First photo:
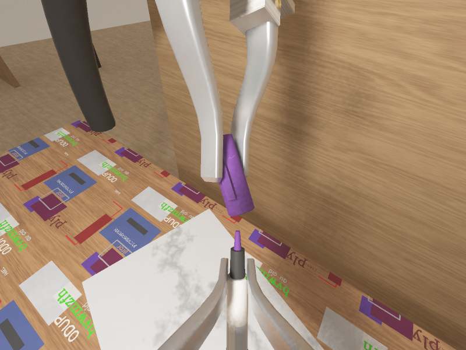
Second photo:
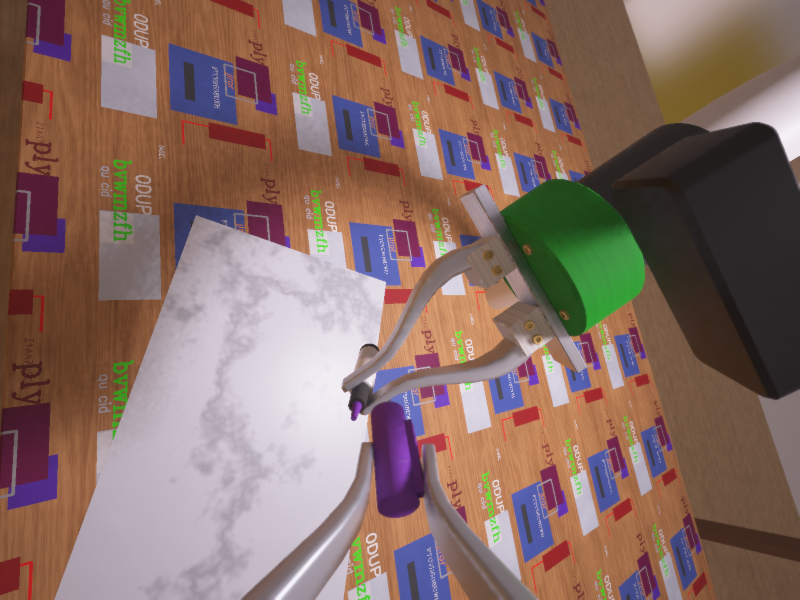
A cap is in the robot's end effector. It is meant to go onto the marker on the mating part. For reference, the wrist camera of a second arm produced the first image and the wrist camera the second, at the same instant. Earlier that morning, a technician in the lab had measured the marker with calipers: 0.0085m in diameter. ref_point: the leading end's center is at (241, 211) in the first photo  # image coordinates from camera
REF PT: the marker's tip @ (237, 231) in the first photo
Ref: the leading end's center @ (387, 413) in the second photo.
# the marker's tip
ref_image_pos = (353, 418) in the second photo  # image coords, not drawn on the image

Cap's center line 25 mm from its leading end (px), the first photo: (225, 158)
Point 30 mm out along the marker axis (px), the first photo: (238, 175)
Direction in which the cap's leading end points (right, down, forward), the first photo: [0.29, 0.96, 0.00]
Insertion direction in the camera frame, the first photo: [0.00, 1.00, 0.04]
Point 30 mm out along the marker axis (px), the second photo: (341, 469)
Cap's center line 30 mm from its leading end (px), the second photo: (396, 491)
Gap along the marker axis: 15 mm
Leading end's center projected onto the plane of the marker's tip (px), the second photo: (388, 393)
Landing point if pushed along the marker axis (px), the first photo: (241, 243)
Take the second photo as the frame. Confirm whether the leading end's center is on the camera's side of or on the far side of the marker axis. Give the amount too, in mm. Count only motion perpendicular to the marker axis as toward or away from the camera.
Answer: Camera's side, 14 mm
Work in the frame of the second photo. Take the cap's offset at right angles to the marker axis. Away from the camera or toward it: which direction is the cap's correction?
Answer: Away from the camera.
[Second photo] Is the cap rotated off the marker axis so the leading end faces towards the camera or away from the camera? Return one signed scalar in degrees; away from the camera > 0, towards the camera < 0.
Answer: -14
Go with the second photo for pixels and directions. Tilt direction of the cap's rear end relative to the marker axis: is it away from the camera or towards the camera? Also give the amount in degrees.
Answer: Away, 14°
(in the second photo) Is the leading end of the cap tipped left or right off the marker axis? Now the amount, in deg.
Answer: Left, 10°
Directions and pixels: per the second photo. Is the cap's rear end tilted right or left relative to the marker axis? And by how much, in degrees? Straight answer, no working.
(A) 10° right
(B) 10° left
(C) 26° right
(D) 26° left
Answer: A
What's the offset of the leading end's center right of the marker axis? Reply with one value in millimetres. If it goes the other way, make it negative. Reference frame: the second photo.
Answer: 12
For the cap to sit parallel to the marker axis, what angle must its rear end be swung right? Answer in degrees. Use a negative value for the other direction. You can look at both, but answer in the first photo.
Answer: 18
